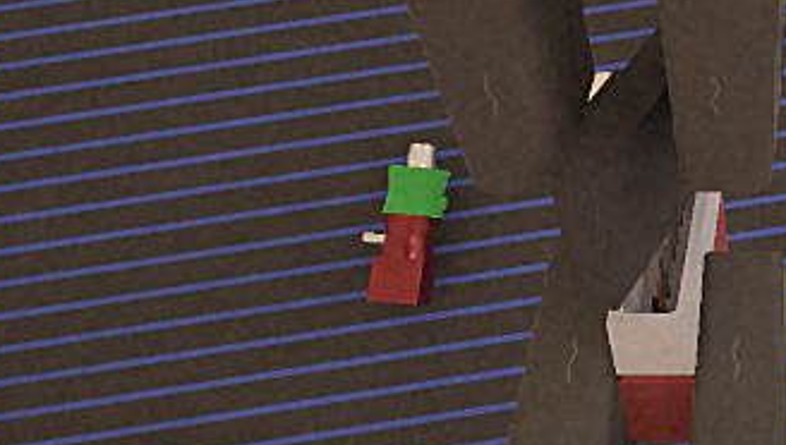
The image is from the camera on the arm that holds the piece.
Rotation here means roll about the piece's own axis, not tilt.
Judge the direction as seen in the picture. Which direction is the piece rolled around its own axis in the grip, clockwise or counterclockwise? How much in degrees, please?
Clockwise, 18.9°
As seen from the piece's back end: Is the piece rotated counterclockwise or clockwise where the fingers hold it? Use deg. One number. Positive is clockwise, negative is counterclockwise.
18.9
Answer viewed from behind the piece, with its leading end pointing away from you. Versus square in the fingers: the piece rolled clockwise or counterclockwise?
Clockwise
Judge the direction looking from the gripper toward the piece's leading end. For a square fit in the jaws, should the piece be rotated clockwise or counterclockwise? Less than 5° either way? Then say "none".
Counterclockwise
